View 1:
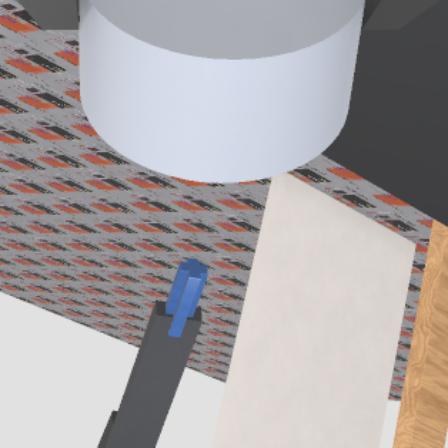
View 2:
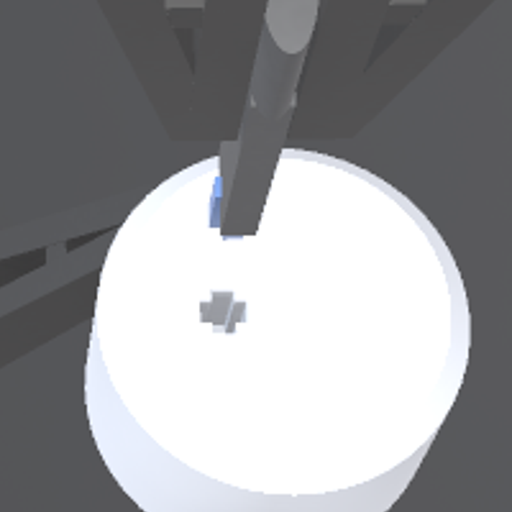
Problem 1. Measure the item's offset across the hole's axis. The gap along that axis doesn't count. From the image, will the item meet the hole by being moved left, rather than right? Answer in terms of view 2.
No
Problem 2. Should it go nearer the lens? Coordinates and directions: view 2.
No
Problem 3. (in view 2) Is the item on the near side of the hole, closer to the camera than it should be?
Yes
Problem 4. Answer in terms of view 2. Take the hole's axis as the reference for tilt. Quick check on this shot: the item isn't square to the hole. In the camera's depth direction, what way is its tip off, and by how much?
Away from the camera, 13°
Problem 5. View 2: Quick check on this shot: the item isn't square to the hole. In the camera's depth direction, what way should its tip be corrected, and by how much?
Toward the camera, 13°
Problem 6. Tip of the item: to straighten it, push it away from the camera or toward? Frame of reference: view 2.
Toward
